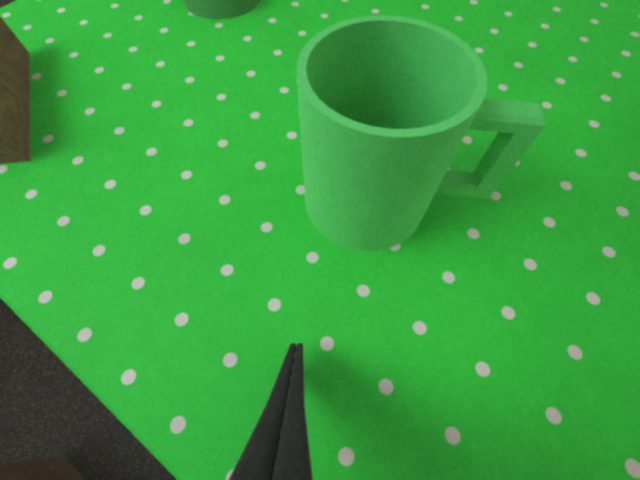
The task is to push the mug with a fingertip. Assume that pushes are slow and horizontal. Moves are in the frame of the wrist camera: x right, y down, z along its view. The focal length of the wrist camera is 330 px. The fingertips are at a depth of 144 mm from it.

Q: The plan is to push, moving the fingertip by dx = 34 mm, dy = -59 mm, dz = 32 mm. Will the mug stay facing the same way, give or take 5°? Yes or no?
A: Yes

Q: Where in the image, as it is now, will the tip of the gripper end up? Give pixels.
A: (365, 225)

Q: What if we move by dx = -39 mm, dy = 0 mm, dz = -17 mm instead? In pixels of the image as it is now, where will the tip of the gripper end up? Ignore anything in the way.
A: (190, 375)

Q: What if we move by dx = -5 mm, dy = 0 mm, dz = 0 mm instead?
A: (284, 358)
